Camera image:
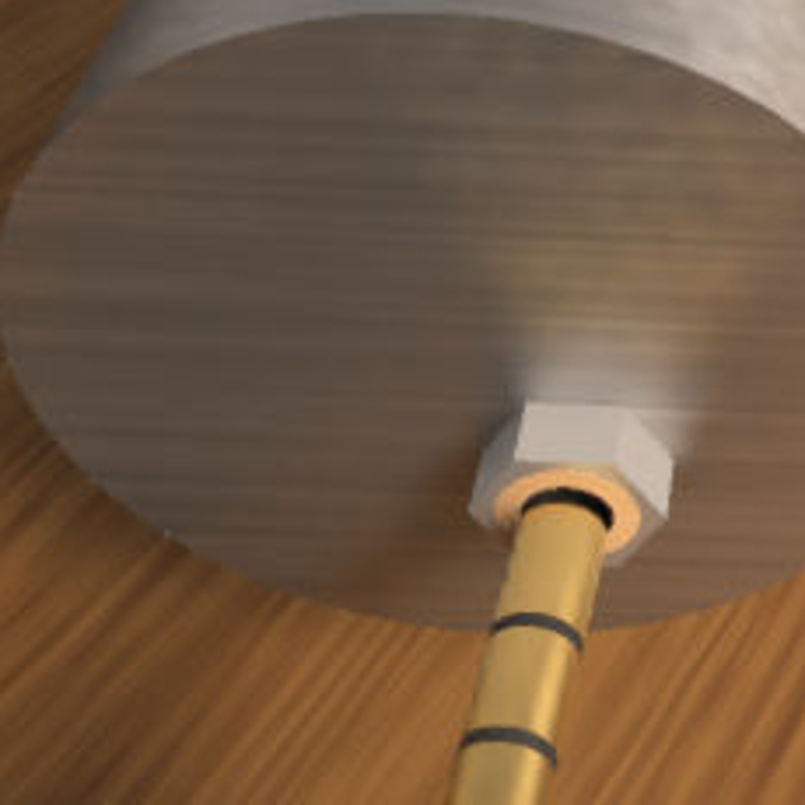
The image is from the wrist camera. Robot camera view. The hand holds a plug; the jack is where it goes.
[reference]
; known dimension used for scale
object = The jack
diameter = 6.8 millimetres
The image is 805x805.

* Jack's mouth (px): (567, 515)
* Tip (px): (566, 520)
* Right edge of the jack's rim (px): (614, 521)
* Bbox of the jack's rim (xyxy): [520, 486, 614, 543]
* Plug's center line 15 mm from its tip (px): (514, 730)
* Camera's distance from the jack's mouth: 13.4 cm

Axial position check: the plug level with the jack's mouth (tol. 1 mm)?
Yes
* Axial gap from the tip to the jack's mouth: 0 mm
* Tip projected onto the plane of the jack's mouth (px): (566, 516)
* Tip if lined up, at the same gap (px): (567, 518)

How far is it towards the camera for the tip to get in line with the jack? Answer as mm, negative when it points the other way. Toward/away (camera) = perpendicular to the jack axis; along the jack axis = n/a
0

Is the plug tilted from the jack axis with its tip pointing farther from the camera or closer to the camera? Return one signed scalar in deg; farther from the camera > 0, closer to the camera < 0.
1
